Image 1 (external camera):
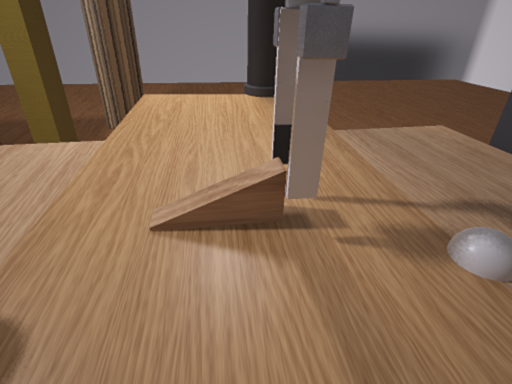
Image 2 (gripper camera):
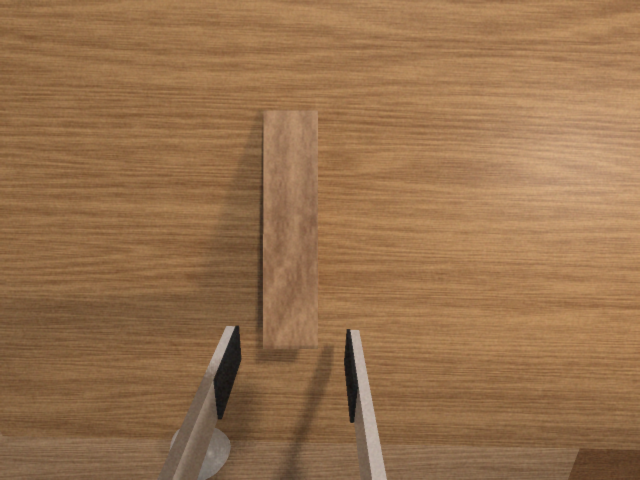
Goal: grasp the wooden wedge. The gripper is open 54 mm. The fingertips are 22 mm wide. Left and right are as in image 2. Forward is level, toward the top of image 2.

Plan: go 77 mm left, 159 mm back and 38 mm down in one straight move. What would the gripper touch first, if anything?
The dome
